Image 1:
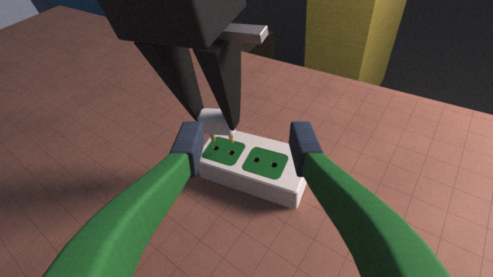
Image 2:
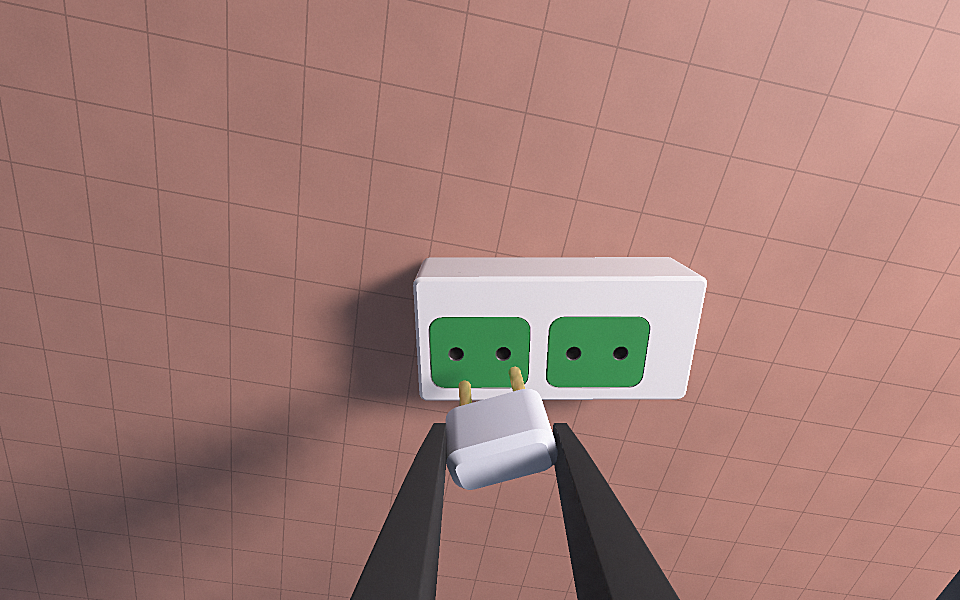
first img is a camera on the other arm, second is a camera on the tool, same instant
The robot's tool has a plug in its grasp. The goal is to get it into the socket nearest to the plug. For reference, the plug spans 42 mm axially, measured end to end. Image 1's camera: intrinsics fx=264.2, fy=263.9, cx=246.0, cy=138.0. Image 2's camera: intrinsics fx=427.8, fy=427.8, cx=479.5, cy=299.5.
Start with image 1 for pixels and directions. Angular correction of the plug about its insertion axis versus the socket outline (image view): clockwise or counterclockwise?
clockwise

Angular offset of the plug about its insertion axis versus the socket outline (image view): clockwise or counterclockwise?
counterclockwise

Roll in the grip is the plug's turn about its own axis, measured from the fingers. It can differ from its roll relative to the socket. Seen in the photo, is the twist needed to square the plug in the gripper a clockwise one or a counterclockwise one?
It's a clockwise twist.

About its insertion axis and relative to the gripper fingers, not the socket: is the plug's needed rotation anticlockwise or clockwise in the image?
clockwise

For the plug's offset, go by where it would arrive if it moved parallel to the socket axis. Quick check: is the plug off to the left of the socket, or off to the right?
It's off to the right.

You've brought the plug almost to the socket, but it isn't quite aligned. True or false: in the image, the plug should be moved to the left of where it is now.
True

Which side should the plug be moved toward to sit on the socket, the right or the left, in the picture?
left

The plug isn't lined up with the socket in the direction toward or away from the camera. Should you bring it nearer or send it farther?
Farther

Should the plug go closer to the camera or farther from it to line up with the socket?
Farther

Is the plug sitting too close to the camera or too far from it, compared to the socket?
Too close

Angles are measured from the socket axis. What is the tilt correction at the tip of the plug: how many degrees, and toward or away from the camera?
7° toward the camera

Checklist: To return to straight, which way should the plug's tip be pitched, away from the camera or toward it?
The tip should be pitched 7° toward the camera.

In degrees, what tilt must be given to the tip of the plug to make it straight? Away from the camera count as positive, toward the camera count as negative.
-7°
